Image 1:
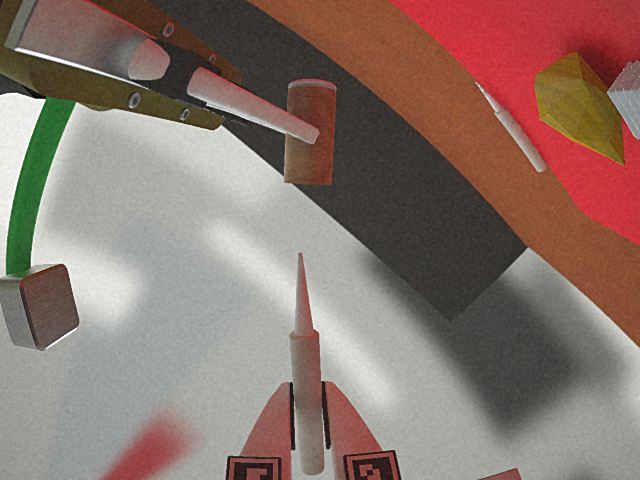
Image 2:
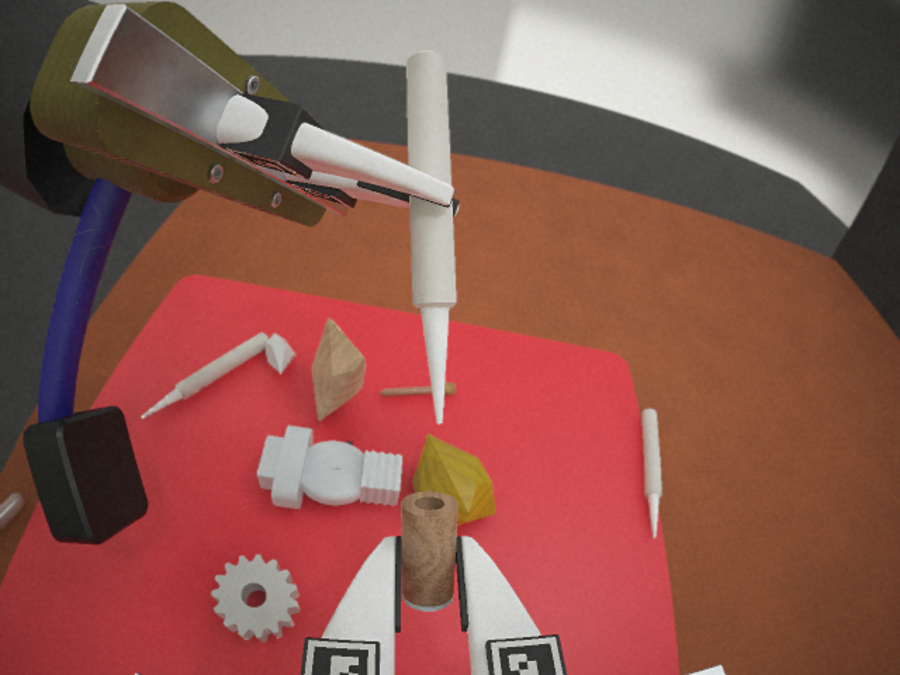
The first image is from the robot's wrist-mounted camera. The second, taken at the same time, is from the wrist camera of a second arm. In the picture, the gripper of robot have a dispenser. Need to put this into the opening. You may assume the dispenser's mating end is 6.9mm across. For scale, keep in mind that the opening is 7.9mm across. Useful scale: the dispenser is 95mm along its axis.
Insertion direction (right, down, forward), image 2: [-0.03, 0.99, 0.11]

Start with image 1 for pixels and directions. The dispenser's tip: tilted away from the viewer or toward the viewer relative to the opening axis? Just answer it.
Away

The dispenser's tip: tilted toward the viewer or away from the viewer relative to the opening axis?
Away
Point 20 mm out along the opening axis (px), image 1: x=304, y=246
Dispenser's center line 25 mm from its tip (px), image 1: x=303, y=324
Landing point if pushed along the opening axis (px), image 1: x=302, y=182
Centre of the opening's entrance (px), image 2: x=429, y=503
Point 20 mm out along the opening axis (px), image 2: x=431, y=430
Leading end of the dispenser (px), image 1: x=300, y=252
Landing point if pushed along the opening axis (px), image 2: x=437, y=506
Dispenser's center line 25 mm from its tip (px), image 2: x=435, y=319
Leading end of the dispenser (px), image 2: x=439, y=423
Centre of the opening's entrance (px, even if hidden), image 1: x=307, y=183
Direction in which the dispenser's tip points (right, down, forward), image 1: [-0.04, -0.99, -0.14]
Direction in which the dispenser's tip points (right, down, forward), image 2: [0.04, 1.00, 0.03]

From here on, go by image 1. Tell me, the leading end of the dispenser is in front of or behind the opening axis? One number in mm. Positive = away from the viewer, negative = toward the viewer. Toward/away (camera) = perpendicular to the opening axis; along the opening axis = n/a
2.1

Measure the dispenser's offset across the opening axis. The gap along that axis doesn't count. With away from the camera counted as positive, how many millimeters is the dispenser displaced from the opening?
2.1 mm

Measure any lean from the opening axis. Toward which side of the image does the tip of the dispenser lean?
Left

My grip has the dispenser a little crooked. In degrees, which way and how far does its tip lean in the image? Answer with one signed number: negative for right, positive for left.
5°

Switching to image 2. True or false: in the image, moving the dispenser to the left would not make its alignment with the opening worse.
True

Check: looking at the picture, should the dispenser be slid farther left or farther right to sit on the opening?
Farther left

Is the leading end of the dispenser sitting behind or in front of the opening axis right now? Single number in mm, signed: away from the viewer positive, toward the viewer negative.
-1.6

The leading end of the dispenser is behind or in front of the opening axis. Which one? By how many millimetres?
1.6 mm in front
